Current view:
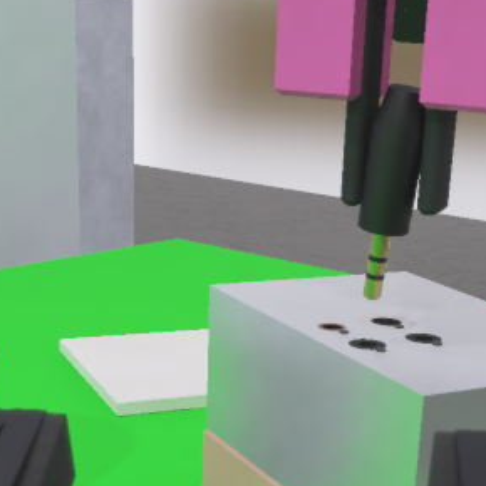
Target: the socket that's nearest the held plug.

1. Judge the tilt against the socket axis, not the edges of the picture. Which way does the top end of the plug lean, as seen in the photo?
Right
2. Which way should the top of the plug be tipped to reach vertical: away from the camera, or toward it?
away
